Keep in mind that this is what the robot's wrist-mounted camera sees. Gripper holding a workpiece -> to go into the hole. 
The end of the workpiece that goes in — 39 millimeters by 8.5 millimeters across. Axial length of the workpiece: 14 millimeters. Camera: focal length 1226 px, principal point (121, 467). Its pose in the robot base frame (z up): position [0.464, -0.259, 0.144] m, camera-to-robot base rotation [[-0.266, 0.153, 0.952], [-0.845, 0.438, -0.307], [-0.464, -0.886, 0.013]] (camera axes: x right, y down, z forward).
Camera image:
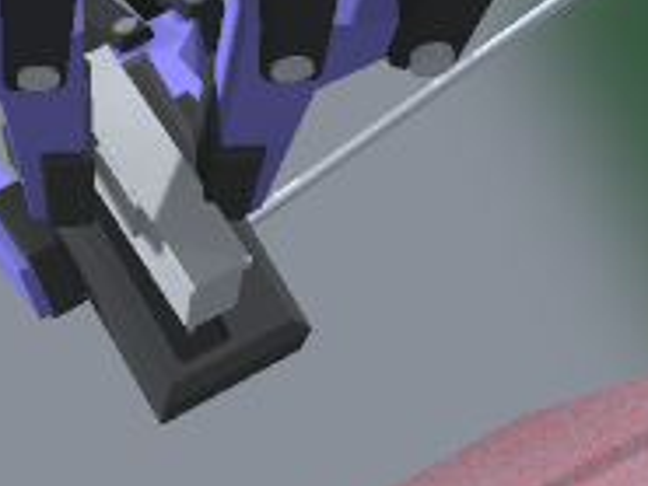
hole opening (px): (145, 245)
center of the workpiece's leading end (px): (146, 217)
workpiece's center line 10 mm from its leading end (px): (148, 178)
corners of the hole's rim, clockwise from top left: (60, 155), (110, 129), (233, 337), (181, 365)
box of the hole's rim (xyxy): [60, 129, 233, 365]
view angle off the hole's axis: 19.2°
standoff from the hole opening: 11.9 mm
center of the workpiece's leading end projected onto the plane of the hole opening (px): (144, 243)
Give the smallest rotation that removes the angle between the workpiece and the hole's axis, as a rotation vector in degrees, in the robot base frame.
[-3, -10, -6]
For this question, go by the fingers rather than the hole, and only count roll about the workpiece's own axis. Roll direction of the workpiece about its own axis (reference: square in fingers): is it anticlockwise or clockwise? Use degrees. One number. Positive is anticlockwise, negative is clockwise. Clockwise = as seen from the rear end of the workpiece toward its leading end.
26.1
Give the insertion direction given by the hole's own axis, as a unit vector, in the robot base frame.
[0.96, -0.24, -0.13]
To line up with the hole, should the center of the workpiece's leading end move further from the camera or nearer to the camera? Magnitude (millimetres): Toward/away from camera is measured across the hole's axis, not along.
0.3 mm nearer
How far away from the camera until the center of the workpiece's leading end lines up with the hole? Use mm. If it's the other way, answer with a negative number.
-0.3
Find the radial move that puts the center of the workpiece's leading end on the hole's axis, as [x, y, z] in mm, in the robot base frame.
[0.0, 0.1, -0.3]
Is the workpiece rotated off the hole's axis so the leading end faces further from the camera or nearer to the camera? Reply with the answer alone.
nearer
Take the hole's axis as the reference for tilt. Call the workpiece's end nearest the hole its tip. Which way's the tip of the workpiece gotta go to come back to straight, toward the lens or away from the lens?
Away
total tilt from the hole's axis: 12.1°
